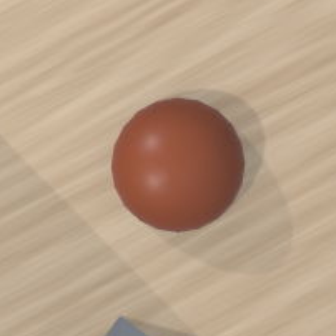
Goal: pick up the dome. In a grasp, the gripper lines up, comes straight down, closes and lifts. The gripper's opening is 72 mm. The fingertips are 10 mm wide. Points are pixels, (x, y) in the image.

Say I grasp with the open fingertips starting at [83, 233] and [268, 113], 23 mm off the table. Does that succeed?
No
